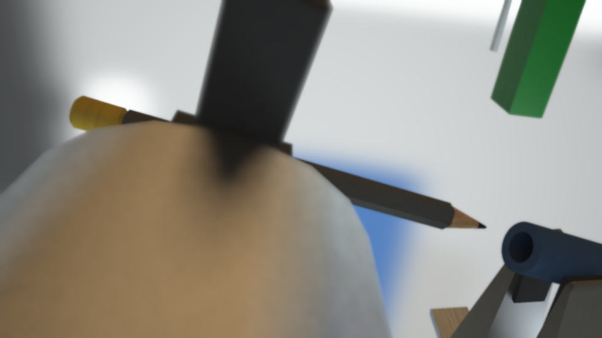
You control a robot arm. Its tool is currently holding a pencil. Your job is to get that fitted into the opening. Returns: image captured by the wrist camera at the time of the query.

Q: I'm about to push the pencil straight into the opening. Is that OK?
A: Not yet. Shift the pencil 3 mm toward the bottom of the picture and 9 mm toward the viewer. Then slide it straight in.
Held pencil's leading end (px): [485, 227]
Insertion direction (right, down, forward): [0.94, 0.27, 0.20]
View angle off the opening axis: 49 deg
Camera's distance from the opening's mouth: 14.0 cm
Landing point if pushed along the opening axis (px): [503, 232]
